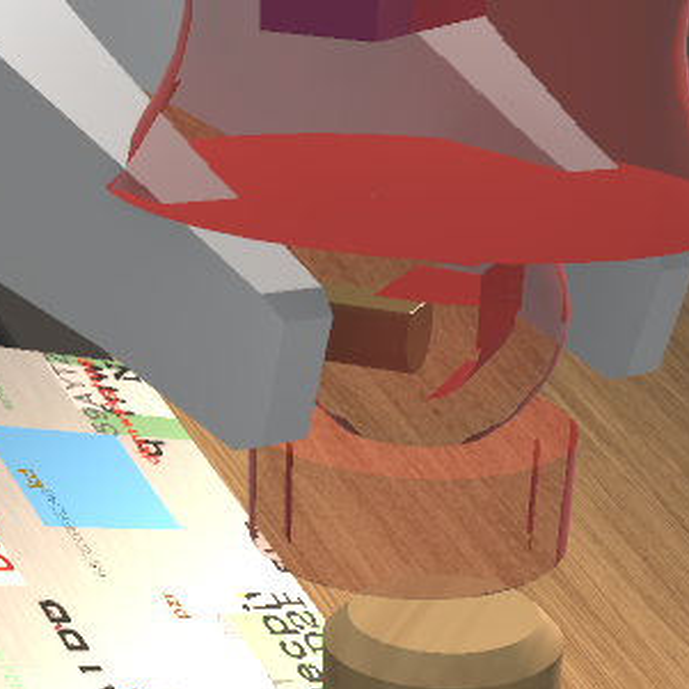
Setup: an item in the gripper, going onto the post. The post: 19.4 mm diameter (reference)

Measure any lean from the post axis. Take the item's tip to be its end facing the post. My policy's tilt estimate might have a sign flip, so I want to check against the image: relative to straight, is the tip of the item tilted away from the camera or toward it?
The tip is tilted away from the camera.

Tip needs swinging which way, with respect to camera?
Toward the camera.

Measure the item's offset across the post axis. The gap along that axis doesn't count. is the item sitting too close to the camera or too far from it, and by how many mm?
too far from the camera, 4.5 mm

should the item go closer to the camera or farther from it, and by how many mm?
closer to the camera, 4.5 mm

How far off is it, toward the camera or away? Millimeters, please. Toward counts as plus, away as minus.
-4.5 mm

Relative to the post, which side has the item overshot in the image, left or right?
Left

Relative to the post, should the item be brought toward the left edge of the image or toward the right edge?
It should be brought toward the right edge.
